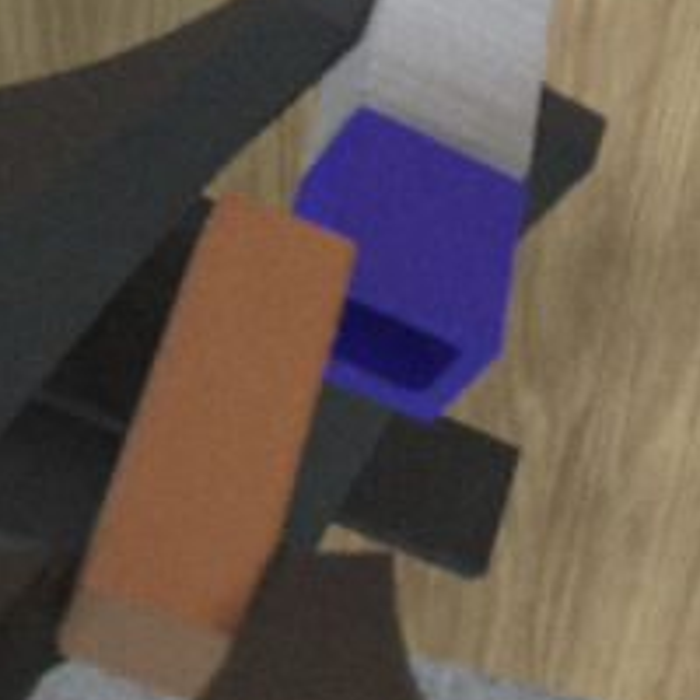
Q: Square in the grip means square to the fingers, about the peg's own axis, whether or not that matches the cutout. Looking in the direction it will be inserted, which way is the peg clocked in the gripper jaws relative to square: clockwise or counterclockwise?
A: Clockwise
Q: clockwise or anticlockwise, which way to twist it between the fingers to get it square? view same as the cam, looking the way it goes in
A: anticlockwise
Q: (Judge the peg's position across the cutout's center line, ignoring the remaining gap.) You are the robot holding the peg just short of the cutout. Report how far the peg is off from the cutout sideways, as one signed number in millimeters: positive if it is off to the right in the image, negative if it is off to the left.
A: -9.1 mm
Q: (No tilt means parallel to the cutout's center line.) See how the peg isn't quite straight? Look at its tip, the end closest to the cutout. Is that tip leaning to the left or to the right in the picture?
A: Right
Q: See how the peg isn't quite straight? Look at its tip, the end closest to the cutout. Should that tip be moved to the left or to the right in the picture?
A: Left
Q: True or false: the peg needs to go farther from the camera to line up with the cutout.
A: True
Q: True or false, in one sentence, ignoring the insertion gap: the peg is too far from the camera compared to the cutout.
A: False, it is not too far from the camera.
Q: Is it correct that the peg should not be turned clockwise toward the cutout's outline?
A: No
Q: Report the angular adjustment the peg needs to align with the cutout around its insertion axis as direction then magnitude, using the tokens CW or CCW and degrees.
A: CW 7
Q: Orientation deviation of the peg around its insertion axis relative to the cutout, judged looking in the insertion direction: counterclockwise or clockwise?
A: counterclockwise
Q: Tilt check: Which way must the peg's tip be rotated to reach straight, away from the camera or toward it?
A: The tip must be rotated 9° toward the camera.
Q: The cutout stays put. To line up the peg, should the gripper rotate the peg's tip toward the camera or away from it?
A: Rotate the tip 9° toward the camera.
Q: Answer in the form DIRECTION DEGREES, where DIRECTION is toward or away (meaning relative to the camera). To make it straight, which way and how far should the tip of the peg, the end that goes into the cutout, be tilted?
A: toward 9
